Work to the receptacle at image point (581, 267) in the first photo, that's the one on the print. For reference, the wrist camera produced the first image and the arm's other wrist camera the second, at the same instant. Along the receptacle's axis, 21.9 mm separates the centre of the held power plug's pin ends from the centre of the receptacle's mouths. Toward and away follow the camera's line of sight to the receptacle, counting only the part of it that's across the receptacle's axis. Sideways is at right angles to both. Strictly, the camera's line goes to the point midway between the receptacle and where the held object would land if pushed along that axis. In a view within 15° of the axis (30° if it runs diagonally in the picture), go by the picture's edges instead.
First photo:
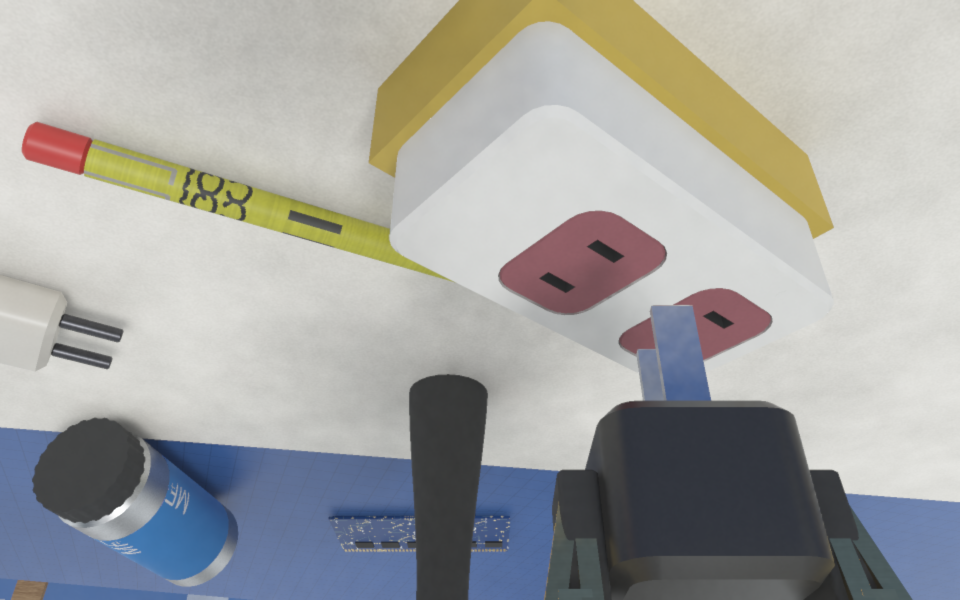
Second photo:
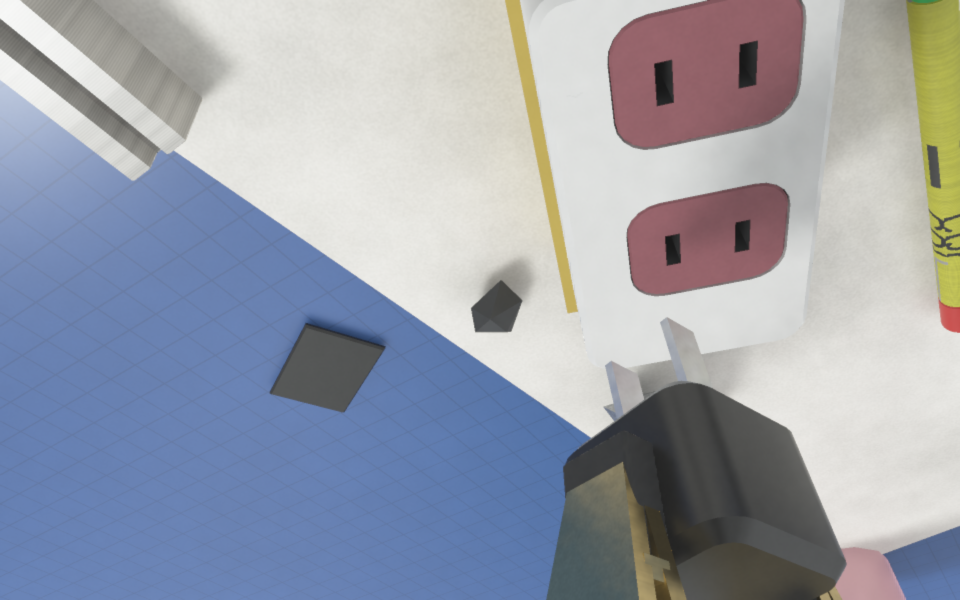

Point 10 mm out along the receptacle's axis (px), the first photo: [585, 310]
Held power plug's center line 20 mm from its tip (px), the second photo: [676, 449]

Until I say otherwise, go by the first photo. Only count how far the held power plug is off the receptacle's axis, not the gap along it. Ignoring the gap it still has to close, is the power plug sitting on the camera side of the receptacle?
Yes

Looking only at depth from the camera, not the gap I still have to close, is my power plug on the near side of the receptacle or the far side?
It's on the near side.

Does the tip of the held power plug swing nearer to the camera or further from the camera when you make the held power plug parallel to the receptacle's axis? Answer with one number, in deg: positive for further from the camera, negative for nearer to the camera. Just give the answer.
0.0

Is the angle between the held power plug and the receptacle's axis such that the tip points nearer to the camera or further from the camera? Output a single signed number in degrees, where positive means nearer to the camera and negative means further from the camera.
0.0
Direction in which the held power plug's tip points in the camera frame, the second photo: [-0.06, -0.69, 0.72]
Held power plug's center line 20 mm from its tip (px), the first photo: [682, 444]

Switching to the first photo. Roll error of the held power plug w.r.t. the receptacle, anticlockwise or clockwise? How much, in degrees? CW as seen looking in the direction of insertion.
40.4° anticlockwise
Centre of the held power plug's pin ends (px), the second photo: [647, 347]
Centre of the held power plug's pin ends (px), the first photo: [662, 329]
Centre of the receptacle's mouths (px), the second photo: [707, 243]
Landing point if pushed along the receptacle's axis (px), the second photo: [622, 259]
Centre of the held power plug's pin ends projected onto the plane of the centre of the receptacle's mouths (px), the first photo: [645, 226]
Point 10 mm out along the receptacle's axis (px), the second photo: [723, 280]
